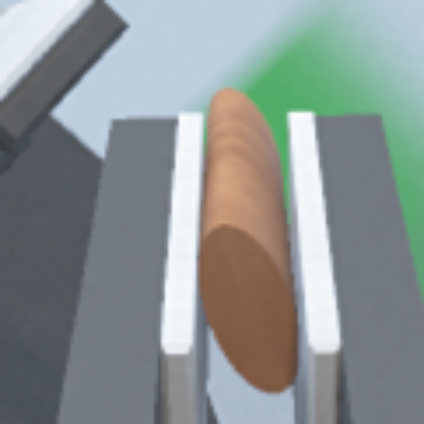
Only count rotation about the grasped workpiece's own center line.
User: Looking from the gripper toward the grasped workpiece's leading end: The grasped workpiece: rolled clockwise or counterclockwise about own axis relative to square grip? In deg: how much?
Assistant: 18.0° counterclockwise
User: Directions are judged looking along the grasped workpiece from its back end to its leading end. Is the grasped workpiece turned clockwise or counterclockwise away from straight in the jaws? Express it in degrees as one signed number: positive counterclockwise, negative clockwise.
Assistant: +18.0
